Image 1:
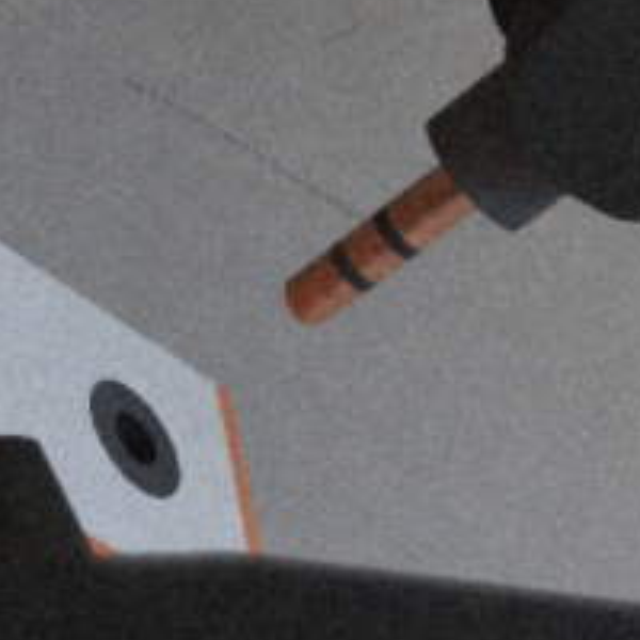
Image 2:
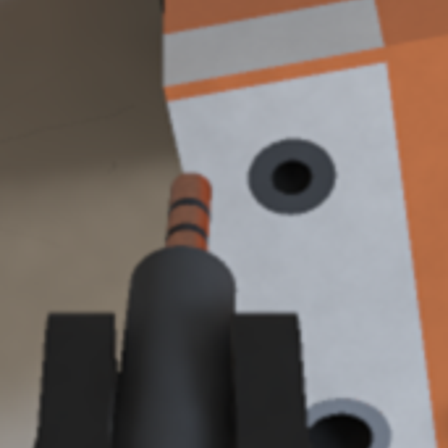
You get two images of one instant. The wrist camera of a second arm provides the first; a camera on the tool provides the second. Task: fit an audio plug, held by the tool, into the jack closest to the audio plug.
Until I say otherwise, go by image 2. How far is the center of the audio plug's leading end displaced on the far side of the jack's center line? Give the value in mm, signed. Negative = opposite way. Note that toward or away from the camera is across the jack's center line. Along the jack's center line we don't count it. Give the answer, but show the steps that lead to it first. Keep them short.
Image 2: tip at (191, 186), jack at (291, 177)
Image 1: tip at (297, 308), jack at (135, 438)
Let g be the gap along the axis, d the offset away from image 2's camera, and s the offset to the right in image 2
s ≈ -8.8 mm
In image 2 it looks -0.2 mm out along the axis: 0.53 g + 0.85 d + 0.05 s = -0.2
In image 1 it looks 12.8 mm out along the axis: 0.89 g - 0.3 d - 0.36 s = 12.8
Solving: g = 9.0 mm, d = -5.3 mm
Answer: -5.3
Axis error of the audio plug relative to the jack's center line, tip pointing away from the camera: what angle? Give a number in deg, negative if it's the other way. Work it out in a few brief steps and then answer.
If it were straight, the audio plug would be seen about 32° from end-on
It's seen about 34° from end-on
Its back end leans 34 - 32 = 2° further from the camera, so its tip points nearer to the camera
Answer: -2
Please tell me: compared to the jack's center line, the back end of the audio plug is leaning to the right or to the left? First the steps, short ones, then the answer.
Tip at (191, 186)
30 mm back along its center line: (170, 428)
If it were straight, that would be at (195, 414)
The difference has a component of 25.9 px to the left
At about 14.13 px/mm, that's 25.9 / 14.13 = 1.8 mm
Its back end leans asin(1.8 / 30) = 3° that way, so its tip points to the right
Answer: Left
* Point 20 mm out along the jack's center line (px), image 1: (403, 267)
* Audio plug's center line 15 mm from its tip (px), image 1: (486, 164)
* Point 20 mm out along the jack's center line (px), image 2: (305, 308)
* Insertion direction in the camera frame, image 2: [0.00, -0.64, 0.77]
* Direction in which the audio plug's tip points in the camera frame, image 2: [0.06, -0.67, 0.74]
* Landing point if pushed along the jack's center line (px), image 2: (190, 131)
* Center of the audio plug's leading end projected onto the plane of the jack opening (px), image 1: (186, 380)
